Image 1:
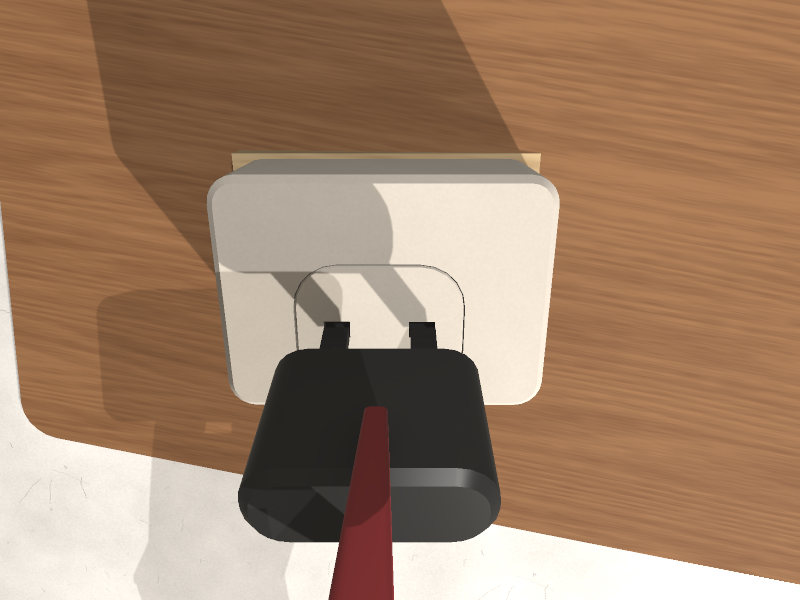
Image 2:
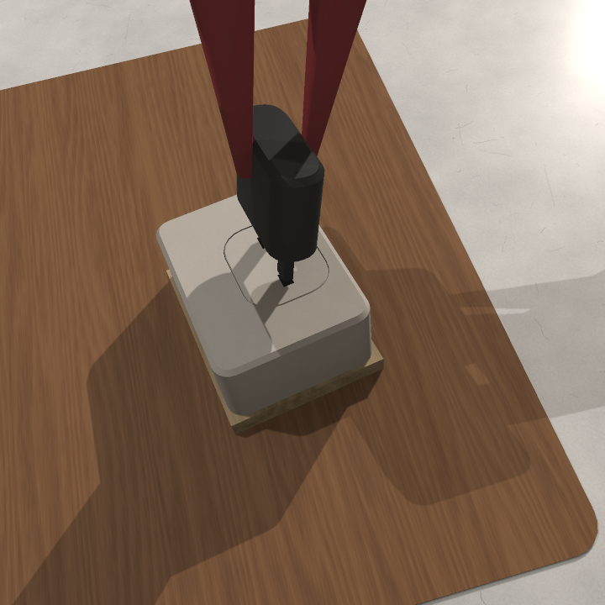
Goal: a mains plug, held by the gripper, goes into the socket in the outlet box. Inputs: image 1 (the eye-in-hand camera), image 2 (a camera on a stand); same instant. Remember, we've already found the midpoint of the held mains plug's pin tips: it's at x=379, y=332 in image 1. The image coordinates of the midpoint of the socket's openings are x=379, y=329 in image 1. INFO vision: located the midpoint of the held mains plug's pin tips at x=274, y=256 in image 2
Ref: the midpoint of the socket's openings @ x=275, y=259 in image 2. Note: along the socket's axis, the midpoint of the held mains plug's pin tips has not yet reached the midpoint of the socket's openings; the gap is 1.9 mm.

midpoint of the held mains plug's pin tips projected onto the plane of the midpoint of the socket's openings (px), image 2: x=274, y=259
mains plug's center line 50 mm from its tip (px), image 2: x=278, y=151

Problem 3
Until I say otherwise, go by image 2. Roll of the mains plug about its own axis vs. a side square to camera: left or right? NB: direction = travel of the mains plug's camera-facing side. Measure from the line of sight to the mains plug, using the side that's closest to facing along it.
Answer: right
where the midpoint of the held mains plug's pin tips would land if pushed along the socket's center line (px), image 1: x=380, y=329

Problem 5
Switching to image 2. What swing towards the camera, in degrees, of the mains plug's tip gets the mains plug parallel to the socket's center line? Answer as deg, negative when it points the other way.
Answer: -2

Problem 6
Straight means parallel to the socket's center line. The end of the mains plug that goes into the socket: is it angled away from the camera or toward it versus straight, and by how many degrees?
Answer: Toward the camera, 2°
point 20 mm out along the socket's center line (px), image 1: x=376, y=365

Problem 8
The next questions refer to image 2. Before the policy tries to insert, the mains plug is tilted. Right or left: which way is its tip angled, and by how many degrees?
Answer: Left, 10 degrees

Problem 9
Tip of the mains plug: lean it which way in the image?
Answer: Right
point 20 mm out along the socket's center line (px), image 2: x=267, y=225
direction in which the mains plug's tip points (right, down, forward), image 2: [-0.06, 0.65, 0.76]

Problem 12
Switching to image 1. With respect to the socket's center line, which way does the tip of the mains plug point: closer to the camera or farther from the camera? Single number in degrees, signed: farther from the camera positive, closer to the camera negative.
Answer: -10
